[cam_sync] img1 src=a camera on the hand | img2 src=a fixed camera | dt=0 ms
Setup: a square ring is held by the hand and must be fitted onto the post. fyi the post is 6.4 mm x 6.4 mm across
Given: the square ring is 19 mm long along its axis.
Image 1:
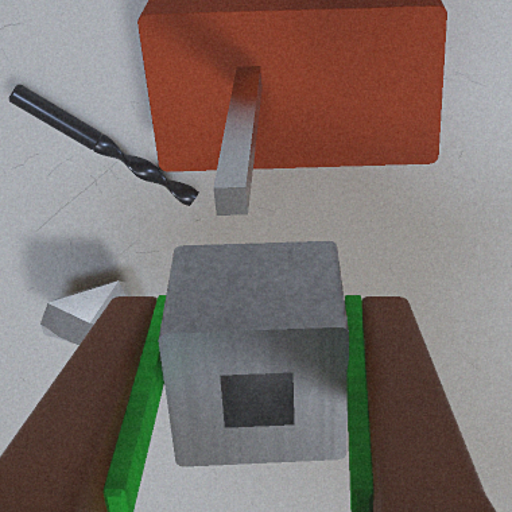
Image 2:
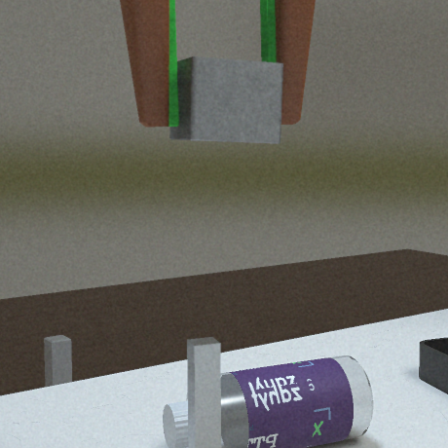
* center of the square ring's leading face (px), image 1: (259, 307)
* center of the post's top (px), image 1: (230, 201)
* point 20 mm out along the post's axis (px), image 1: (222, 257)
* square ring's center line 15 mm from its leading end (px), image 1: (258, 377)
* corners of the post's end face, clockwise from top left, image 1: (213, 188), (245, 187), (248, 214), (216, 215)
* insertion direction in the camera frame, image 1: [-0.02, -0.54, 0.84]
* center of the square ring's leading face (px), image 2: (223, 141)
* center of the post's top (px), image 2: (203, 341)
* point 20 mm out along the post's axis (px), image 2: (202, 258)
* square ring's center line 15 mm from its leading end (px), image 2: (225, 81)
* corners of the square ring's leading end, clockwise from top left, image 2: (168, 139), (252, 142), (281, 143), (190, 140)
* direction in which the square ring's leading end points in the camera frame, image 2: [-0.04, 1.00, 0.07]
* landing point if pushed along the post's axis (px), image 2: (225, 329)
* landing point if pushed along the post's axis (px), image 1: (270, 158)
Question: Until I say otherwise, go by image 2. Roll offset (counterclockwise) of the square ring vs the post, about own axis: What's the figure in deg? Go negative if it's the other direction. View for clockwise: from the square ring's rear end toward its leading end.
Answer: -1
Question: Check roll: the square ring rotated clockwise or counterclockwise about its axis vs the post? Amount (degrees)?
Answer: clockwise, 1 deg
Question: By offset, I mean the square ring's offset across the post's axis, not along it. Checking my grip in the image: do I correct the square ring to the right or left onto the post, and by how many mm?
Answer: Left, 5 mm
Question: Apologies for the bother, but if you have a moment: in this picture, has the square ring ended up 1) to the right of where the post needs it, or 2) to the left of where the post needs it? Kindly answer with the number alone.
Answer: 1
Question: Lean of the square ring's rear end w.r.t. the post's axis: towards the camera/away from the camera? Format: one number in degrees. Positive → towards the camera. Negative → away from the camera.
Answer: -1
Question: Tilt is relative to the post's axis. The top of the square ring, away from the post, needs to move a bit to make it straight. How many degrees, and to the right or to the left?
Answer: 2° to the left
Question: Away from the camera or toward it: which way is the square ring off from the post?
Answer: away
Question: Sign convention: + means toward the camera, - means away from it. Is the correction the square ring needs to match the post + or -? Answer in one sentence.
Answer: The correction is +.
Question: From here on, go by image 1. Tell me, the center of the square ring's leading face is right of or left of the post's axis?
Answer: right
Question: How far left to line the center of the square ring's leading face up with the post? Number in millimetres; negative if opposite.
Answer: 7
